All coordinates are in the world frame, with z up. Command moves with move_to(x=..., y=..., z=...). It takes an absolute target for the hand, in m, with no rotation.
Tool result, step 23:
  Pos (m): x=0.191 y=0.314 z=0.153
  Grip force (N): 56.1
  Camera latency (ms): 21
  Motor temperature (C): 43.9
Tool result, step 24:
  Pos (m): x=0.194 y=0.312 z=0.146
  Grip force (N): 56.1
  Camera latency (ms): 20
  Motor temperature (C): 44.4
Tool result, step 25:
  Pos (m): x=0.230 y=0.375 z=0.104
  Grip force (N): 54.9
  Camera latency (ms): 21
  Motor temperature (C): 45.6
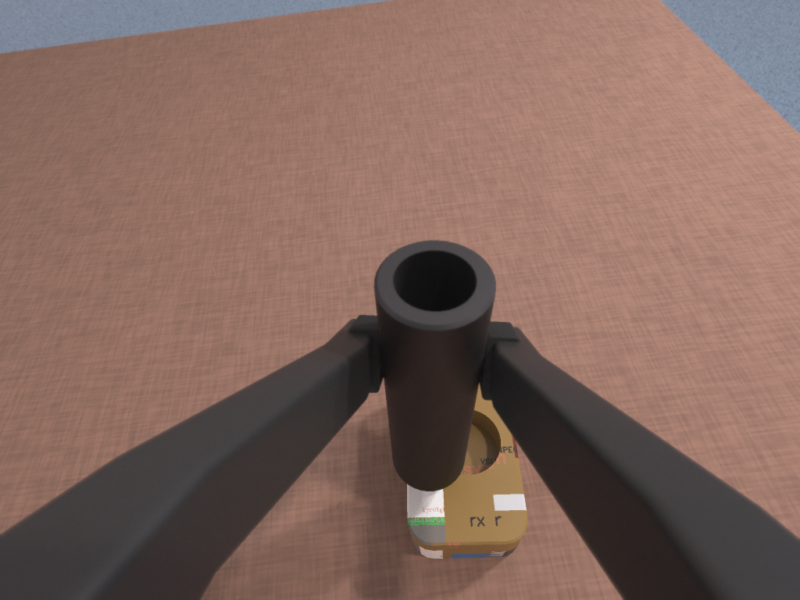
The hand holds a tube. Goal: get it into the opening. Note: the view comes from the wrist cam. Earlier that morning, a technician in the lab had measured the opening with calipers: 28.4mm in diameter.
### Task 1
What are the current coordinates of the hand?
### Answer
x=0.230 y=0.375 z=0.104

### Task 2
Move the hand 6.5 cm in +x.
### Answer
move_to(x=0.295, y=0.375, z=0.104)

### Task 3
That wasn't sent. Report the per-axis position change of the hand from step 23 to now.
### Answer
x=0.039 y=0.061 z=-0.049
